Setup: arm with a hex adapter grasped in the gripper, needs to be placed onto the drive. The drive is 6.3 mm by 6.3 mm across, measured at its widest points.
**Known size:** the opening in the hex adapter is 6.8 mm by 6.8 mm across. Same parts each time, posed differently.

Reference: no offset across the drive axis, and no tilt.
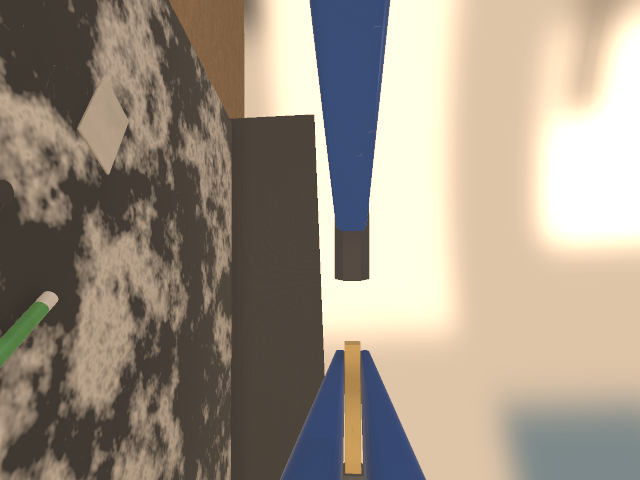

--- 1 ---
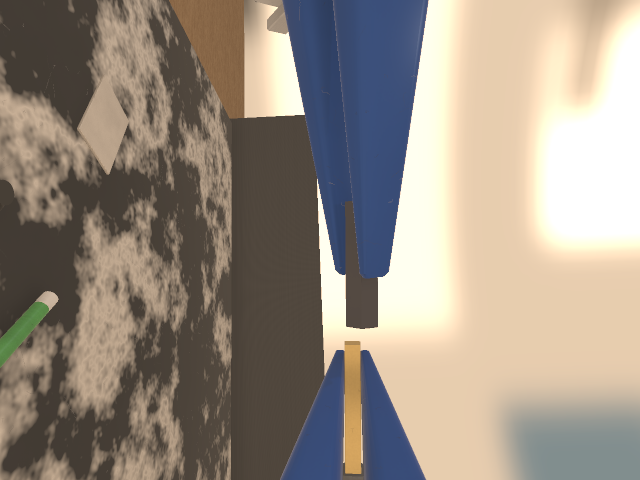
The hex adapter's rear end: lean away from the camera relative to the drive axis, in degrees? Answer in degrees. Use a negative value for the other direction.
0
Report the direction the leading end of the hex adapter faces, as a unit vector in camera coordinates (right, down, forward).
[0.01, 1.00, 0.01]

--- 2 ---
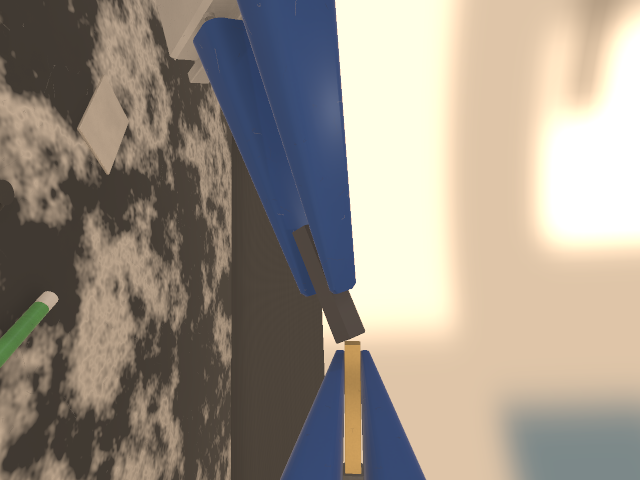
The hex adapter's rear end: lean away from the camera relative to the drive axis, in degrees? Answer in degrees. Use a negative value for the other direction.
11
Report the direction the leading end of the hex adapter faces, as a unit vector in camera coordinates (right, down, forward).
[0.37, 0.91, -0.19]

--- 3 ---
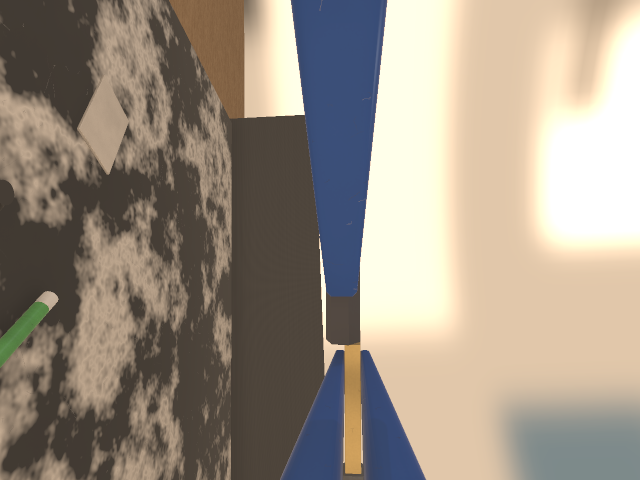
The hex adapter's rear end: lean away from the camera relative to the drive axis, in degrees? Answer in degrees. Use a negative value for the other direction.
0
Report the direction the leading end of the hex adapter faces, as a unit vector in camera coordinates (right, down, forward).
[0.01, 1.00, 0.01]
